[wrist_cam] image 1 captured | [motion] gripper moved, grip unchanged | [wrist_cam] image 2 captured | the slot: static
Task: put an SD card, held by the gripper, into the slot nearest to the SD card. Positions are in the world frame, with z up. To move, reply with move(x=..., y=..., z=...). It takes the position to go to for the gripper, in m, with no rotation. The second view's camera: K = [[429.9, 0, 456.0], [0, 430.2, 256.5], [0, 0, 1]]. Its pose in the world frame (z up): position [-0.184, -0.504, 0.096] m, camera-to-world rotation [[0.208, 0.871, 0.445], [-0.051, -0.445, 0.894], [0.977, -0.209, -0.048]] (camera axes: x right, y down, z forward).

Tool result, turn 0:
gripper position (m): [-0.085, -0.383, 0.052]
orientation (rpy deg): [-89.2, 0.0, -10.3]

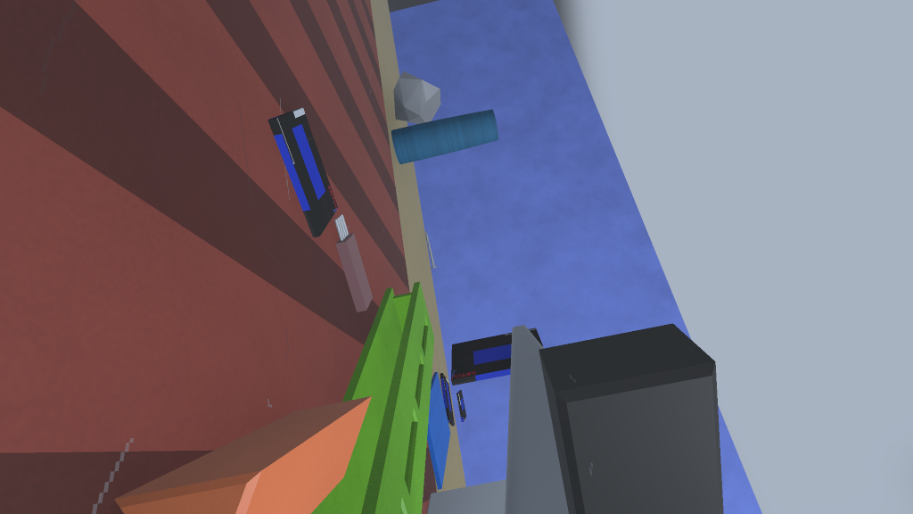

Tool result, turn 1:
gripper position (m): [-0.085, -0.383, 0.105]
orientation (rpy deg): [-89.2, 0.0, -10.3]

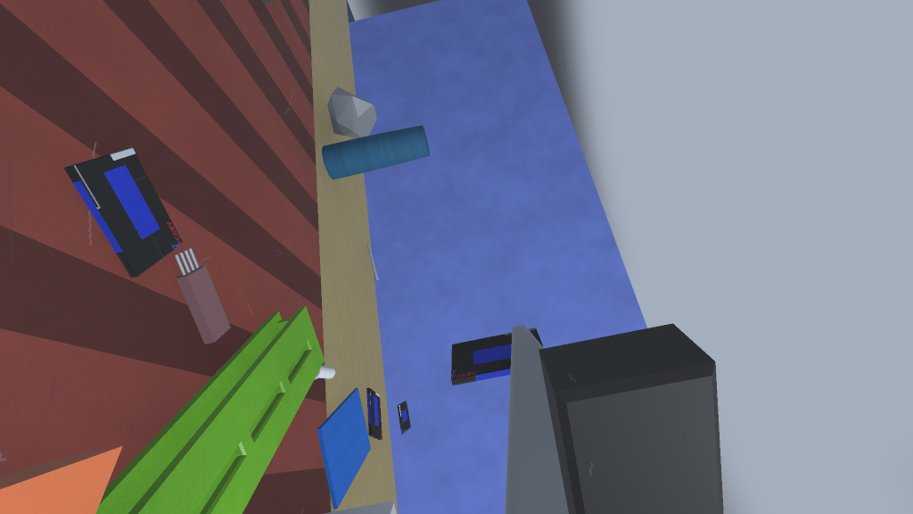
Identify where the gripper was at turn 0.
[-0.085, -0.383, 0.052]

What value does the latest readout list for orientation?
[-89.2, 0.0, -10.3]

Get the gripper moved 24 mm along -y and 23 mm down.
move(x=-0.085, y=-0.407, z=0.082)

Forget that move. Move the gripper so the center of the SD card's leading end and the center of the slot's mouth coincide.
move(x=-0.086, y=-0.389, z=0.041)
